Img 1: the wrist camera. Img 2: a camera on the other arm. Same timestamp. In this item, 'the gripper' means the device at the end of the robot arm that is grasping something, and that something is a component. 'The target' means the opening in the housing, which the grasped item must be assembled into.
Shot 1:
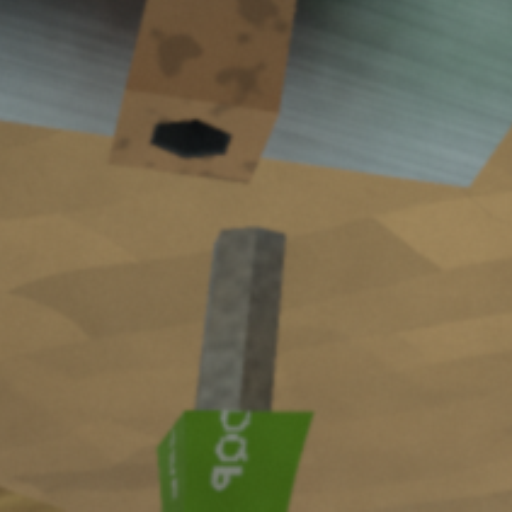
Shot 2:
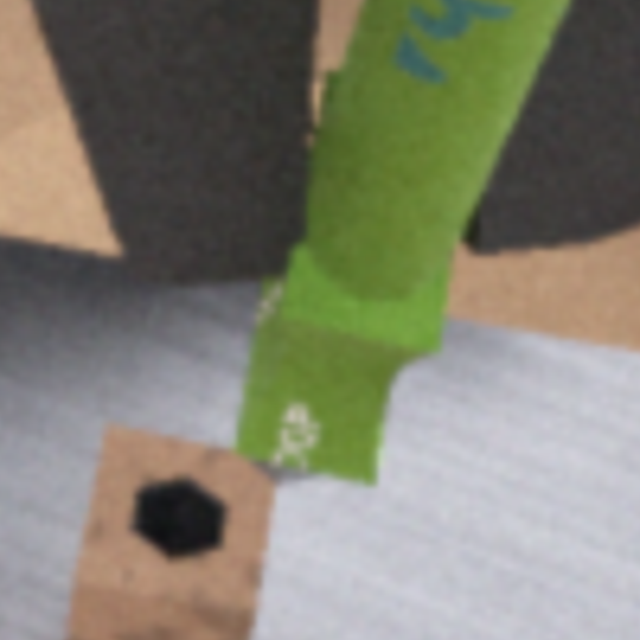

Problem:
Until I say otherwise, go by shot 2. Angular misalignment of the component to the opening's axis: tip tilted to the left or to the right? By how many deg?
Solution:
Left, 4°
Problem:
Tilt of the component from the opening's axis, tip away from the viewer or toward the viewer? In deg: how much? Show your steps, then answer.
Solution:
If it were straight, the component would be seen about 36° from end-on
It's seen about 29° from end-on
Its tail end leans 36 - 29 = 7° toward the viewer, so its tip points away from the viewer
=> Away, 7°
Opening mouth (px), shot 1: [190, 139]
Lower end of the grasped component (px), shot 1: [250, 236]
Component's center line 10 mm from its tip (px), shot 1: [232, 418]
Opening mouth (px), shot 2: [179, 517]
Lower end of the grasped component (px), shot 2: [284, 448]
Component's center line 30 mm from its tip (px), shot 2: [413, 122]
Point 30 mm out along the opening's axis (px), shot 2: [245, 144]
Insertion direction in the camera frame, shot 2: [0.04, 0.67, 0.74]
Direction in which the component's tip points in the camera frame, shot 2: [0.01, 0.55, 0.83]
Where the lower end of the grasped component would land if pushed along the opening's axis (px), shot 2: [269, 517]
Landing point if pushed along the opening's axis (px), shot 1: [264, 141]
